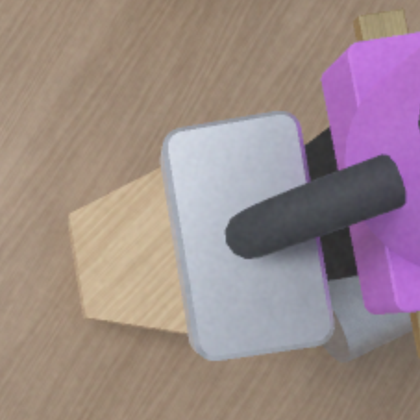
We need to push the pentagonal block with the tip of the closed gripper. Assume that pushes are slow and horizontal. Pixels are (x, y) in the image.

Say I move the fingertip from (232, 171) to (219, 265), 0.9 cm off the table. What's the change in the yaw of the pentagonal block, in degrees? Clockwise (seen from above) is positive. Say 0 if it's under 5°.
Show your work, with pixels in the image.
In the image, it goes mostly down.
The center of mass is at (144, 257).
The push's line passes right of the center of mass.
Pushing down, right of the center of mass, turns it clockwise.
Answer: 32
